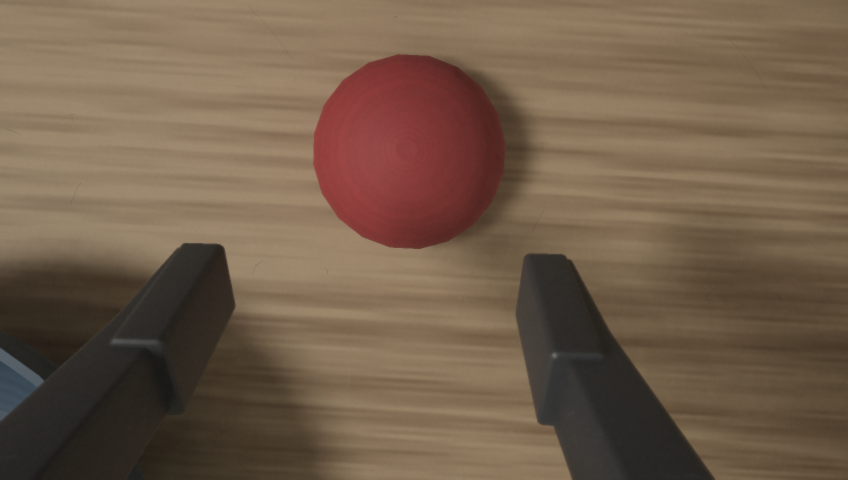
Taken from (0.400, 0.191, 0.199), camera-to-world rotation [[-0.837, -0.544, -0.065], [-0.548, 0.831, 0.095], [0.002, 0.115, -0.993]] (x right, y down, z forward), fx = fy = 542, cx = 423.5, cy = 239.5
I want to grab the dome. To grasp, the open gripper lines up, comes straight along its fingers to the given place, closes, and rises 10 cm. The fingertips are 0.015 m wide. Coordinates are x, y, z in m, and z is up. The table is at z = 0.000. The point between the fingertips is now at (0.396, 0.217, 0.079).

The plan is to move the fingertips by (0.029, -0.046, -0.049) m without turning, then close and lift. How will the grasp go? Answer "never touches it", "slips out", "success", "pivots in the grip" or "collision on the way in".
slips out
